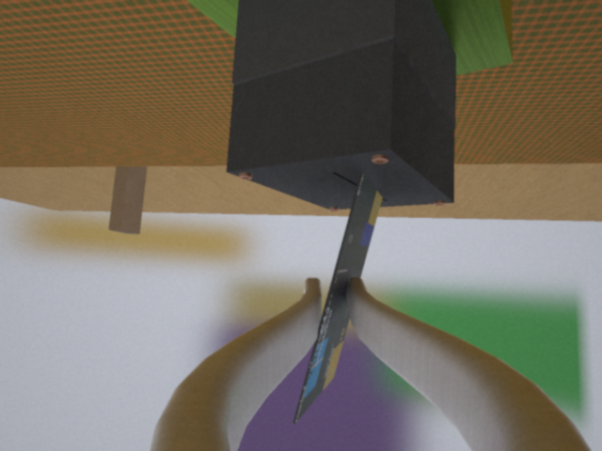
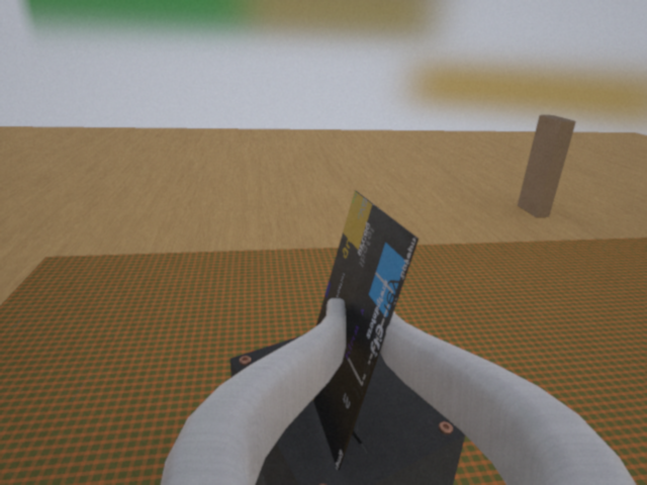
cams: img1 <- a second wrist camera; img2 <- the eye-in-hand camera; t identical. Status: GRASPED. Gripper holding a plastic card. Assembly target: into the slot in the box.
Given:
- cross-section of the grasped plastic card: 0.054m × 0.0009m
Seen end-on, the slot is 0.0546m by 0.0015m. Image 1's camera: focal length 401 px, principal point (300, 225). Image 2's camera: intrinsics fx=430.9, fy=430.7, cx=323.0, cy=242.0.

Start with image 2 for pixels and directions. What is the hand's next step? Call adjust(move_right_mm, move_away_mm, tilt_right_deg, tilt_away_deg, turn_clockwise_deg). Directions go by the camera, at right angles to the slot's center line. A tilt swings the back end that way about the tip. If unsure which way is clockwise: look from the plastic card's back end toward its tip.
adjust(2.2, 12.3, -12, -8, -15)

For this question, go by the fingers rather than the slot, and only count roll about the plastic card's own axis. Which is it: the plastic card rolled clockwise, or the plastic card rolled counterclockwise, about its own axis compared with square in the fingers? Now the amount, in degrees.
17 degrees counterclockwise

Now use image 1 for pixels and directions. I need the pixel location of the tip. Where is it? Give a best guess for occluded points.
(373, 187)

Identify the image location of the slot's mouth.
(363, 188)

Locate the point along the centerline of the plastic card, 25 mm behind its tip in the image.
(356, 248)

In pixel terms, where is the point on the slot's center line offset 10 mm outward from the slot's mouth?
(362, 211)

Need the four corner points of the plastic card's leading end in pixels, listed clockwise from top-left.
(361, 173), (363, 174), (382, 196), (380, 196)

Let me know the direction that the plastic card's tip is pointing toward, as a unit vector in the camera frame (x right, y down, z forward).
[0.26, -0.97, -0.01]

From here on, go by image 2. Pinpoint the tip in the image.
(318, 414)

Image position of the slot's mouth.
(324, 395)

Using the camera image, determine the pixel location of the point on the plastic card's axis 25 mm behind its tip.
(334, 361)

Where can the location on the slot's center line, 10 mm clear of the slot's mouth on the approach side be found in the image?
(325, 377)

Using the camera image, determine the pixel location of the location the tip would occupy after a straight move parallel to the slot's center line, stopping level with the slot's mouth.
(318, 418)

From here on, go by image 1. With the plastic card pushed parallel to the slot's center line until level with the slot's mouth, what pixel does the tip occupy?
(373, 181)
